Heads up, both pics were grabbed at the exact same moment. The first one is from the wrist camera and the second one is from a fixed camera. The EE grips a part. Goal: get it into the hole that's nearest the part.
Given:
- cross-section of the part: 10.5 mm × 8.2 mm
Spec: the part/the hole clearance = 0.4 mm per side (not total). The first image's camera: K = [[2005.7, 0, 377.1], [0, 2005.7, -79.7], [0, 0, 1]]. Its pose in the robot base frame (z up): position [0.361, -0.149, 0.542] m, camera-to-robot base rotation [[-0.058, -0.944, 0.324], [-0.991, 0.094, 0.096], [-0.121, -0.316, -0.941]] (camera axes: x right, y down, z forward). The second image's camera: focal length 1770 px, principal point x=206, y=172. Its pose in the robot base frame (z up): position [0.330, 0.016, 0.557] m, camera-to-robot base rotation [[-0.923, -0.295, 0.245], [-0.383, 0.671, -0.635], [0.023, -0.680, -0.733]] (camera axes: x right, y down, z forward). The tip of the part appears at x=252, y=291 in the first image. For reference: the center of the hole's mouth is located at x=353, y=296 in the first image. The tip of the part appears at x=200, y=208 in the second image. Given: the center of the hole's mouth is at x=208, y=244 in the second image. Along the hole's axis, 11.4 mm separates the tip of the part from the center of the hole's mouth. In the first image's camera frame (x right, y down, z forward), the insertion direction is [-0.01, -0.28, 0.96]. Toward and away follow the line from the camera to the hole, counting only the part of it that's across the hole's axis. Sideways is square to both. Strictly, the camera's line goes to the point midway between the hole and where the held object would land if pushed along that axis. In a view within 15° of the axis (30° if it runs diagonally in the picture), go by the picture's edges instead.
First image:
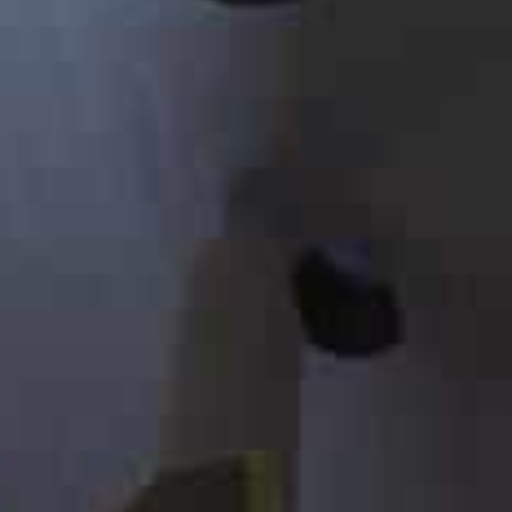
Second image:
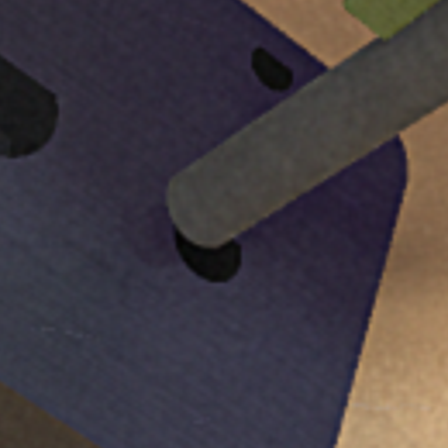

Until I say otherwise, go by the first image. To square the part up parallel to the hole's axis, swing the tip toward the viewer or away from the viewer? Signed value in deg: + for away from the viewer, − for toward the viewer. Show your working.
Tip at x=252, y=291
20 mm back along its center line: x=238, y=439
If it were straight, that would be at x=235, y=429
The difference has a component of 10.0 px away from the viewer
At about 13.41 px/mm, that's 10.0 / 13.41 = 0.7 mm
Its tail end leans asin(0.7 / 20) = 2° that way, so its tip points toward the viewer
Final answer: 2
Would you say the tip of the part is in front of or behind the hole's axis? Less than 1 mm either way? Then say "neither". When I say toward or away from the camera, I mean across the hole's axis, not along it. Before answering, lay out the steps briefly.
The first image: tip at x=252, y=291, hole at x=353, y=296
The second image: tip at x=200, y=208, hole at x=208, y=244
Let g be the gap along the axis, d the offset away from the first image's camera, and s the offset to the right in the first image
s ≈ -8.0 mm
In the first image it looks -0.3 mm out along the axis: 0.45 g + 0.89 d + 0.05 s = -0.3
In the second image it looks 1.8 mm out along the axis: 0.7 g + 0.12 d + 0.7 s = 1.8
Solving: g = 11.6 mm, d = -5.7 mm
Final answer: in front
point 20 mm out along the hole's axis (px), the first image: x=351, y=423
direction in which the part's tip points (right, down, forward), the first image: [-0.01, -0.32, 0.95]
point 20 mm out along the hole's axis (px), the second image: x=299, y=180
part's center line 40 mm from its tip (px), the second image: x=418, y=65
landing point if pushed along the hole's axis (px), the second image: x=150, y=245
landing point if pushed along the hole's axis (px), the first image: x=259, y=227
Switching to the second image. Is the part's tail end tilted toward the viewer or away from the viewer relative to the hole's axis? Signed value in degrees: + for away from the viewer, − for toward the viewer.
1
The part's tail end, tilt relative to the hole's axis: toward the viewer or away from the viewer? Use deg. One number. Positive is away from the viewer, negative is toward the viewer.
1
